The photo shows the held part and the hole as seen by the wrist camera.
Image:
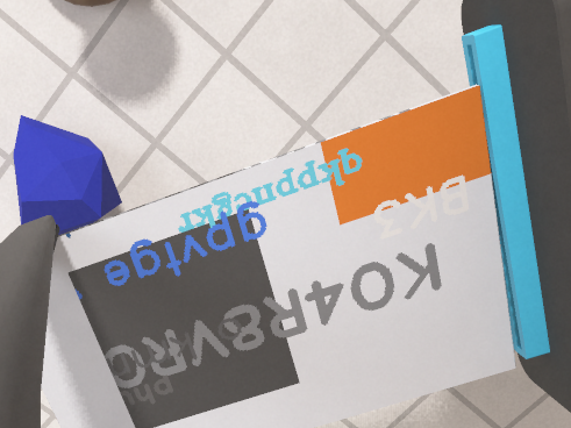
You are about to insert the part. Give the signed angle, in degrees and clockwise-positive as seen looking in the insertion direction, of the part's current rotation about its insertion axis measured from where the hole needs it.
+4°
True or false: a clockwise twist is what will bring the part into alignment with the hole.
False
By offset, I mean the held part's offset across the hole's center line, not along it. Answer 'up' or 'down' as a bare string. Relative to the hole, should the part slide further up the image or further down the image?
up
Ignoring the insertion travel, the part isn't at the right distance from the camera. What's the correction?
Bring it closer to the camera.
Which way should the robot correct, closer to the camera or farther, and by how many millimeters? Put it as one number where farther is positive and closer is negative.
-2.6 mm
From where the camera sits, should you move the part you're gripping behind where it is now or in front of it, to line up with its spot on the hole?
In front
